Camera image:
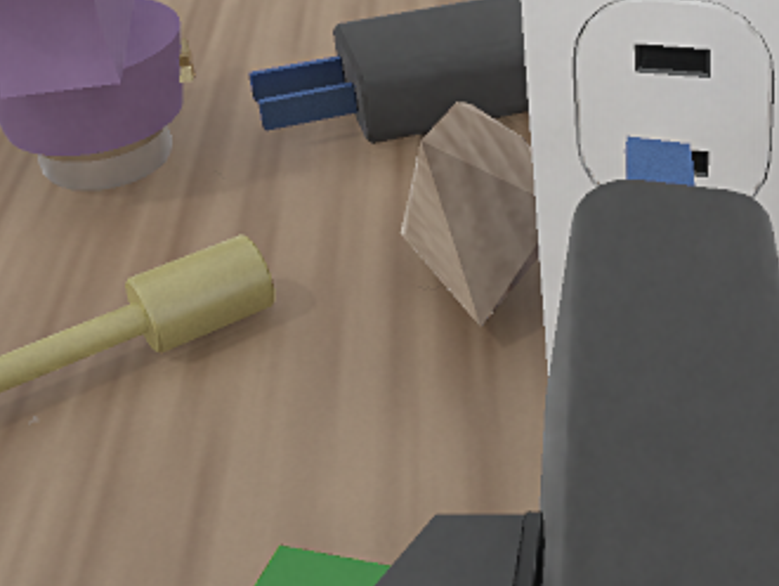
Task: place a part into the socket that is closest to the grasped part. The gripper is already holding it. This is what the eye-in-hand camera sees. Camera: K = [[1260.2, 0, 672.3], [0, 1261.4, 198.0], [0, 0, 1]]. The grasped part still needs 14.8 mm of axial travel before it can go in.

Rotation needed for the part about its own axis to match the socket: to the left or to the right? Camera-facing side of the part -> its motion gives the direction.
Left
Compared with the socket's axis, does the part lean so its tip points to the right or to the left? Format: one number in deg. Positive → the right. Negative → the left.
-12
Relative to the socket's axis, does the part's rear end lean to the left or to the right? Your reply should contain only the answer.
Right
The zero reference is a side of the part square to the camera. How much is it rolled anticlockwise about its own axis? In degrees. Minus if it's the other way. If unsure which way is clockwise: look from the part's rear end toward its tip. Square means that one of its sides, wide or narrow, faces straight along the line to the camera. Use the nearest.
-11
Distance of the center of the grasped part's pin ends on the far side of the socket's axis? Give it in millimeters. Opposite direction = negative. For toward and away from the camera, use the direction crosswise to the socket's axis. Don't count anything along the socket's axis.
+1.6
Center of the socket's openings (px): (672, 112)
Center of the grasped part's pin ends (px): (647, 197)
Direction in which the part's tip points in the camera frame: [-0.05, -0.56, 0.83]
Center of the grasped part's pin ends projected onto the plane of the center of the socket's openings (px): (672, 125)
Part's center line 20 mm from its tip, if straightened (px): (605, 319)
